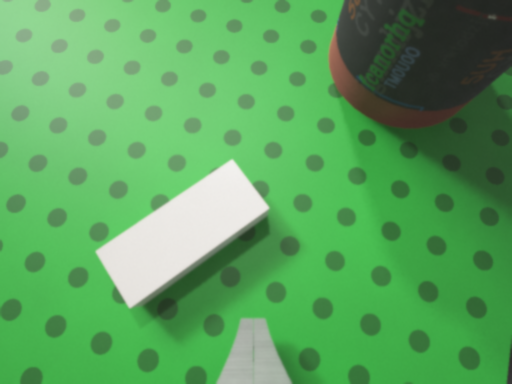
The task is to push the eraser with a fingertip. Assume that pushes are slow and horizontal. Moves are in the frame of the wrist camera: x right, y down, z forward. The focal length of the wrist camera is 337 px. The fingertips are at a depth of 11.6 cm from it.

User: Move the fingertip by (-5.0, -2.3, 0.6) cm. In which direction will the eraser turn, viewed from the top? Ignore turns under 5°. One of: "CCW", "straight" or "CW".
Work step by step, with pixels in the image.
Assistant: The push goes from (253, 327) to (113, 257).
In the image, it goes mostly left.
The center of mass is at (187, 232).
The push's line passes below the center of mass.
Pushing left, below the center of mass, turns it clockwise.
Answer: CW

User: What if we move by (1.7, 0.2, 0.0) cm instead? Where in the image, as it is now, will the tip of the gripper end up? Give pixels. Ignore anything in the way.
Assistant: (301, 332)

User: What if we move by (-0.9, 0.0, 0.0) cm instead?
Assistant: (227, 327)
